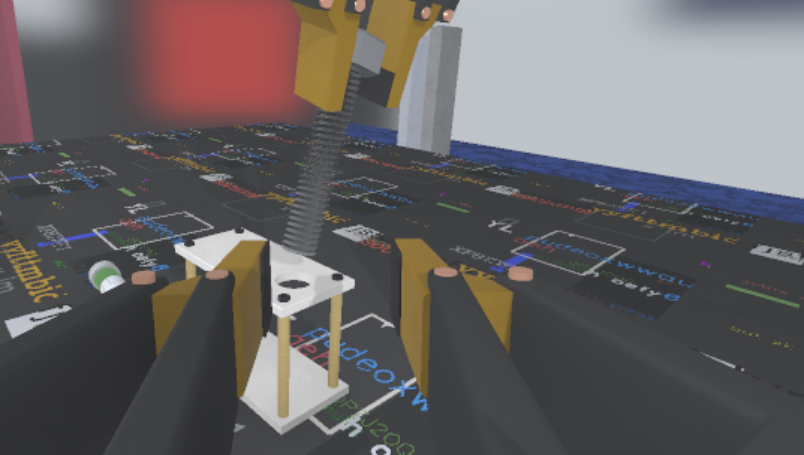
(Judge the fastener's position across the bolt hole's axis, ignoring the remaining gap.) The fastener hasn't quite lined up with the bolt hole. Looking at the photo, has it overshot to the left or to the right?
It has overshot to the right.

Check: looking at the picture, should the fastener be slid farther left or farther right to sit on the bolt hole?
Farther left

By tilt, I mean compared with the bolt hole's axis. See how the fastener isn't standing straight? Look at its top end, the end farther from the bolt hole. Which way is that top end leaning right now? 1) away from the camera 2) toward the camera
1

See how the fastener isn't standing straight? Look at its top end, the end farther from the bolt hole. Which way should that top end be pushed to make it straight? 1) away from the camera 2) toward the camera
2

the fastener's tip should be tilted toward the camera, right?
no

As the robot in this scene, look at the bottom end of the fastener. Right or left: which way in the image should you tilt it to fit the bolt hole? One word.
right
